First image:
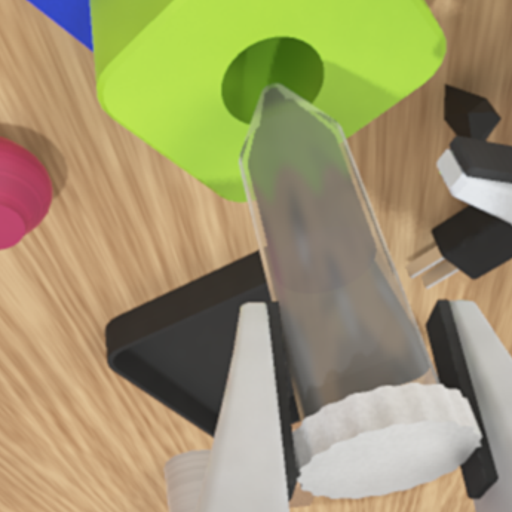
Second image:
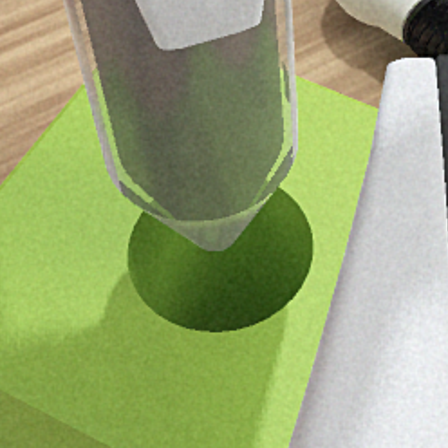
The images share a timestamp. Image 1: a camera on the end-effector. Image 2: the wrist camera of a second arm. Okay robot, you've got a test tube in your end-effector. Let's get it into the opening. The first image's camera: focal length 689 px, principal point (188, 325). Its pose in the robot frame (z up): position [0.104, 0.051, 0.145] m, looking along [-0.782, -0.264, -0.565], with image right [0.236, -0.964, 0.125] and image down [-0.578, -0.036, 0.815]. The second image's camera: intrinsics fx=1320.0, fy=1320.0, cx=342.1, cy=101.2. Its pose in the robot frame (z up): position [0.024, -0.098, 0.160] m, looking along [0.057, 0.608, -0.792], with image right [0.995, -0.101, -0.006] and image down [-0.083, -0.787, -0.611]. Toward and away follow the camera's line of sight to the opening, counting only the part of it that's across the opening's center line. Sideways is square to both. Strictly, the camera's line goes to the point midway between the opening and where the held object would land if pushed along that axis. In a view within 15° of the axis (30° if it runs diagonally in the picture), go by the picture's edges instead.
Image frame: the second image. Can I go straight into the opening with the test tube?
Yes. It's lined up and straight, so guide it straight in.
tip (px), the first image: (273, 94)
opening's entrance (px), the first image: (272, 84)
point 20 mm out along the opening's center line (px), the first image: (290, 142)
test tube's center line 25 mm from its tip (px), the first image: (296, 169)
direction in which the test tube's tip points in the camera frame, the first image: [-0.13, -0.82, 0.56]
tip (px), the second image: (215, 232)
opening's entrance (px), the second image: (220, 248)
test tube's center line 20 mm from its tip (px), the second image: (201, 140)
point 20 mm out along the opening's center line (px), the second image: (207, 159)
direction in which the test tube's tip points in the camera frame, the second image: [0.01, 0.61, 0.79]
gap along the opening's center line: 3.3 mm
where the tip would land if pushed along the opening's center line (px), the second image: (217, 246)
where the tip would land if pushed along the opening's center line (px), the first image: (270, 85)

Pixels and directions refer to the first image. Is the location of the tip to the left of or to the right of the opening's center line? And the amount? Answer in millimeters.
0.6 mm left

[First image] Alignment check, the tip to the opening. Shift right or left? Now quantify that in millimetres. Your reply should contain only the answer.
0.6 mm right
